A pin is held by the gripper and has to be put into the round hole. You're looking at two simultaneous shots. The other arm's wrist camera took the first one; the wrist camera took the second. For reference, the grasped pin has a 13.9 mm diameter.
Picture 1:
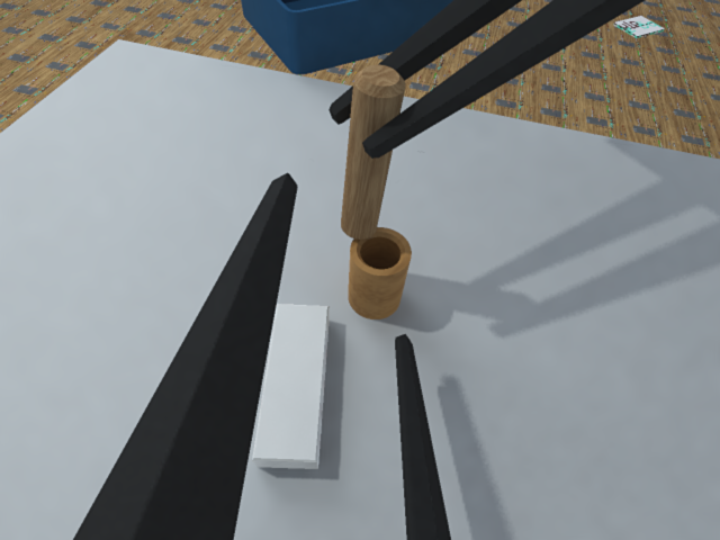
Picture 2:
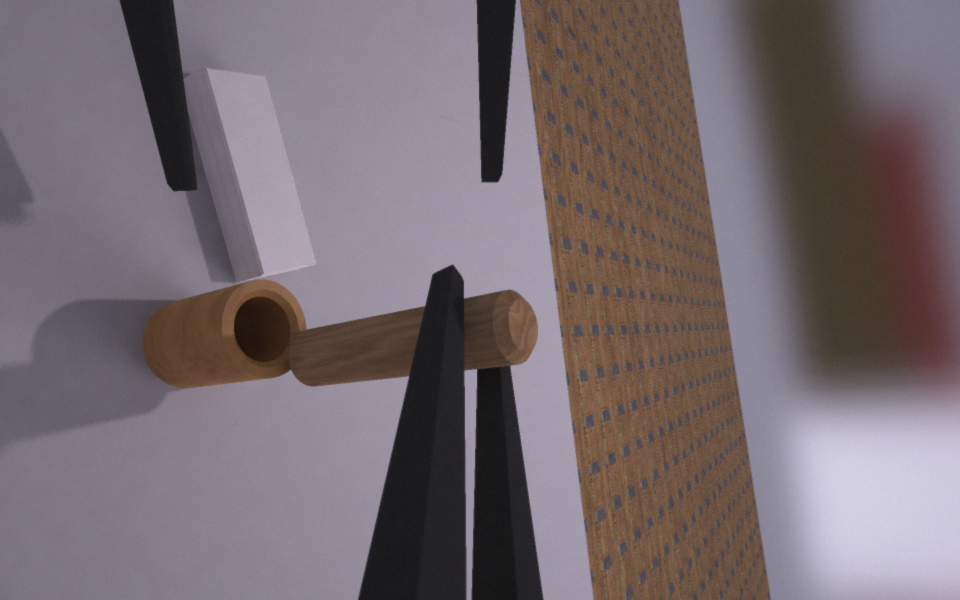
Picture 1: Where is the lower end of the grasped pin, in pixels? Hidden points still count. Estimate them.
(358, 228)
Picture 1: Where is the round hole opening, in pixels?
(380, 250)
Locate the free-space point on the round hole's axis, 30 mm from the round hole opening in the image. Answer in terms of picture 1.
(389, 191)
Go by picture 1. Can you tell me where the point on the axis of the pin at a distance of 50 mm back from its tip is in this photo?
(375, 115)
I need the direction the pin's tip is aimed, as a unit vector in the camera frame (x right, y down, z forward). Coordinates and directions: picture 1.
[-0.10, 0.56, 0.82]
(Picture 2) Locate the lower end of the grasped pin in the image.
(307, 358)
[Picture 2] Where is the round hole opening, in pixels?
(267, 328)
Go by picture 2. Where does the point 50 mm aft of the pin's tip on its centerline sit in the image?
(471, 333)
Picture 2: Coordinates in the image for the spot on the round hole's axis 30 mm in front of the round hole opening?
(361, 310)
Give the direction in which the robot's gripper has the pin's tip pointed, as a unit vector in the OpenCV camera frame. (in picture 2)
[-0.80, 0.15, 0.58]
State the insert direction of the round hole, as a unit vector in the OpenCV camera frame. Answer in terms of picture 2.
[-0.83, 0.15, 0.54]
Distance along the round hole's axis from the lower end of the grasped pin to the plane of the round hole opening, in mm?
0 mm
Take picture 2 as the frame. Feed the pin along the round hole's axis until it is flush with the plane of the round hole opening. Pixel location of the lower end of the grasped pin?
(306, 358)
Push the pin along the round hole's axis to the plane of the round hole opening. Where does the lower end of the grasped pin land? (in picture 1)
(358, 229)
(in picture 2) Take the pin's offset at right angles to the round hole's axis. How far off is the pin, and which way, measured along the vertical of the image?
9 mm toward the bottom
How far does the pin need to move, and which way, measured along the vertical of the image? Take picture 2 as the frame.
9 mm toward the top
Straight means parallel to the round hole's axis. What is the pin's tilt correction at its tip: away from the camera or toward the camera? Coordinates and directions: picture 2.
The tip needs 3° toward the camera.
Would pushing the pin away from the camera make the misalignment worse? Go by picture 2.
Yes
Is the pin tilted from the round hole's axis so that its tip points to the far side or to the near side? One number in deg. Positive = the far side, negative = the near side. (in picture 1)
+1
